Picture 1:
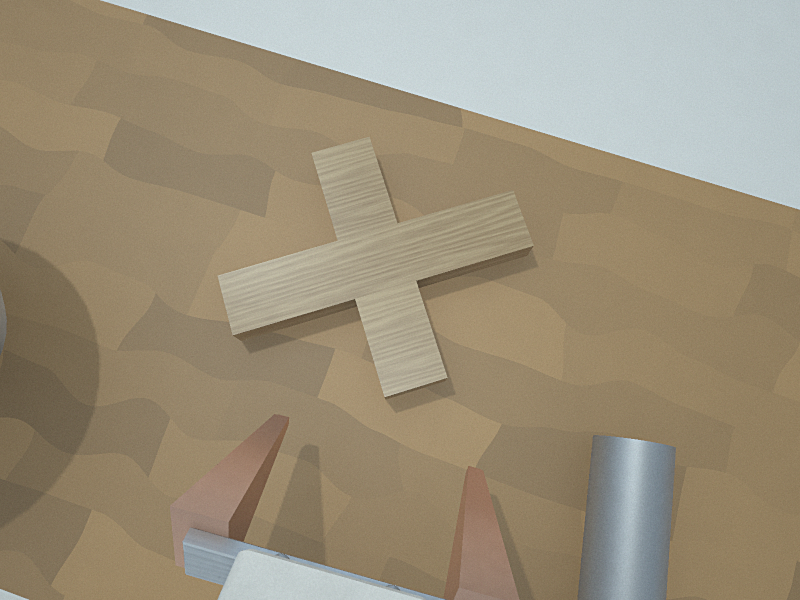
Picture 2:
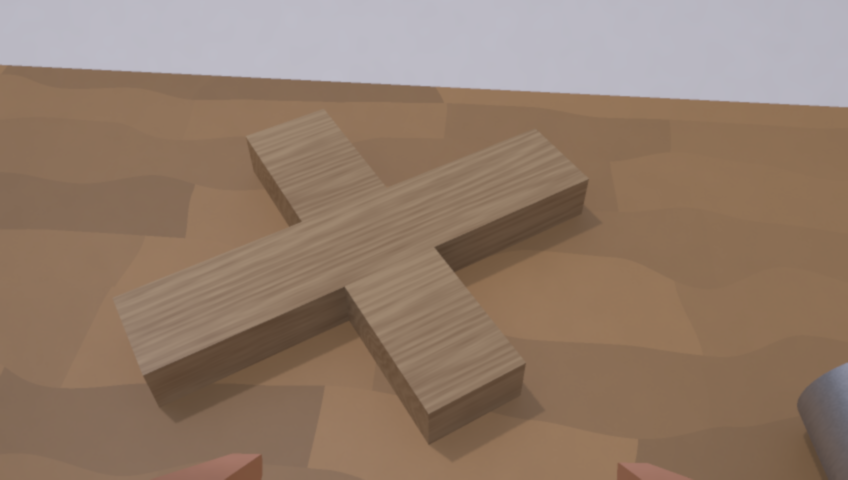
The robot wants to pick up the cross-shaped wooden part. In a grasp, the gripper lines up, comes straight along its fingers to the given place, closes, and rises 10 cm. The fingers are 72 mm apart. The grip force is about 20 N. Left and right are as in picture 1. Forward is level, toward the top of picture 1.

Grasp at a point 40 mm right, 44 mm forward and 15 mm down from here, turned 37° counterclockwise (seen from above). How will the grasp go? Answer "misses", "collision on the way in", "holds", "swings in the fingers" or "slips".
collision on the way in
